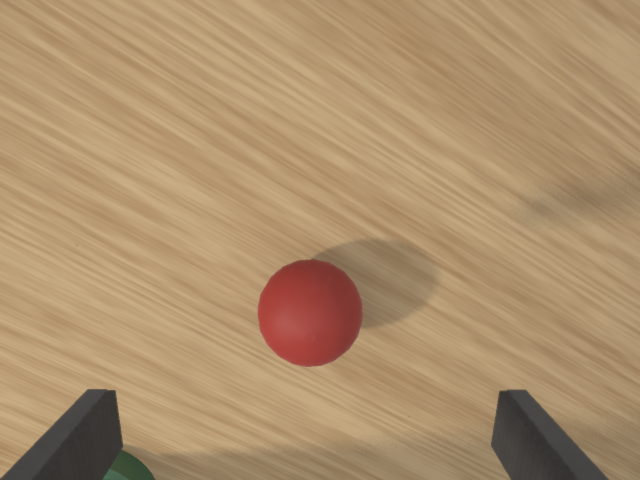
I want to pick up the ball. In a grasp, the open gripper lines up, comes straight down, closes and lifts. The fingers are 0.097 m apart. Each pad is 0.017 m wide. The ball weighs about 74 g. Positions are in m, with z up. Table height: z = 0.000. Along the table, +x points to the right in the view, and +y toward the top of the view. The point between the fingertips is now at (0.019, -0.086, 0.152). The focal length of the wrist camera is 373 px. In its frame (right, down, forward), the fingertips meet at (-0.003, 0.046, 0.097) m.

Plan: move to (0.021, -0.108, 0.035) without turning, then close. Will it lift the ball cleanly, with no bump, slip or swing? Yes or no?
Yes
